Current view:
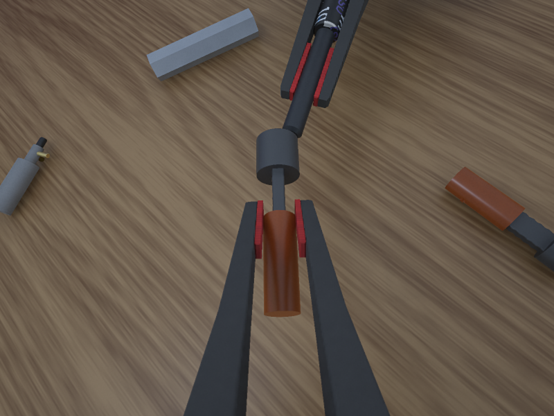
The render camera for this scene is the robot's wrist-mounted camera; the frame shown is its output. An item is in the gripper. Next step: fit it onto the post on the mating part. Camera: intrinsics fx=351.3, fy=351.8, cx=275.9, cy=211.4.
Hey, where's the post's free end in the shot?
x=290, y=135

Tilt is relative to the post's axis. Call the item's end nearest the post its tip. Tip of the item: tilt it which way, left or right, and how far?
18.0° to the right

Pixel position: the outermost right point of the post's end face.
x=297, y=137

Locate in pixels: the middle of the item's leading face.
x=277, y=140

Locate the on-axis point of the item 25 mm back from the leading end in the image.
x=278, y=194

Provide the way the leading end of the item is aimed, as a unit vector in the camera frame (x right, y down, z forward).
[-0.03, -0.92, 0.40]

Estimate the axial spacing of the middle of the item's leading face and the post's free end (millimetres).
4

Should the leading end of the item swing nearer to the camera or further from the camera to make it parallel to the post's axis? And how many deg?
5.5° nearer

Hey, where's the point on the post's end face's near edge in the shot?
x=292, y=131

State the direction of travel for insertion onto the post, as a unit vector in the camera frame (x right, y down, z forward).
[0.30, -0.89, 0.34]

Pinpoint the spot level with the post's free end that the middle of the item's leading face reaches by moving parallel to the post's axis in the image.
x=280, y=131
